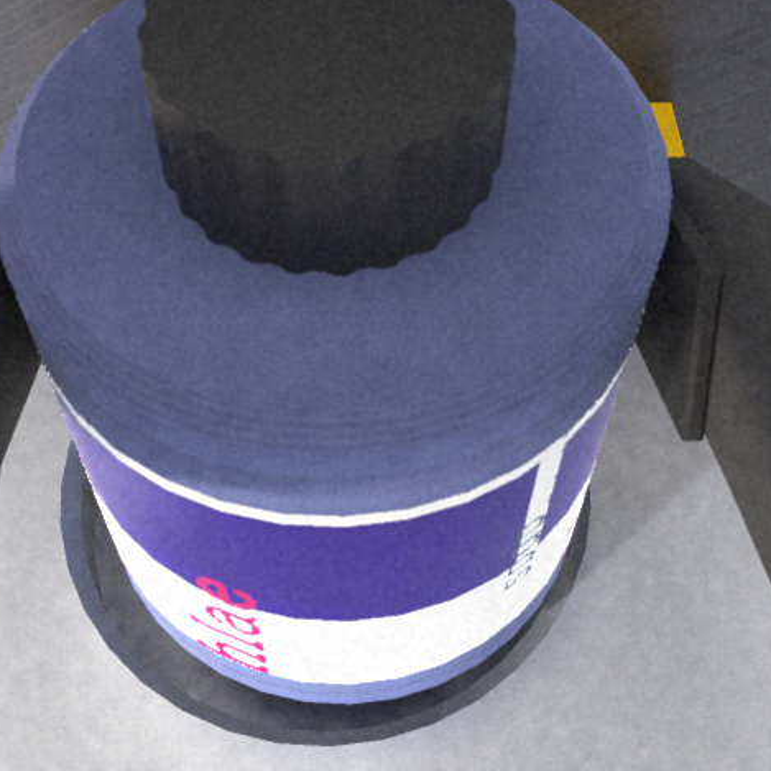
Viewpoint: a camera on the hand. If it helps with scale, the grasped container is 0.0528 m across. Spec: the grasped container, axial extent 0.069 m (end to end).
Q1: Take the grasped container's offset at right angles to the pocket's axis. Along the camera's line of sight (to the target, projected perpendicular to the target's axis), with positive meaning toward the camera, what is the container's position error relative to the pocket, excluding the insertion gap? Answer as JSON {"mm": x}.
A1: {"mm": 1}
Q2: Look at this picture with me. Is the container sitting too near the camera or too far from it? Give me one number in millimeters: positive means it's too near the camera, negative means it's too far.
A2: +1 mm
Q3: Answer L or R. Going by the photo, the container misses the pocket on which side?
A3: R
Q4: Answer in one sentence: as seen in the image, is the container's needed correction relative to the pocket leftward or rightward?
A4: Its needed correction is leftward.
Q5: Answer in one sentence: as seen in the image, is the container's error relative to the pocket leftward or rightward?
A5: Its error is rightward.
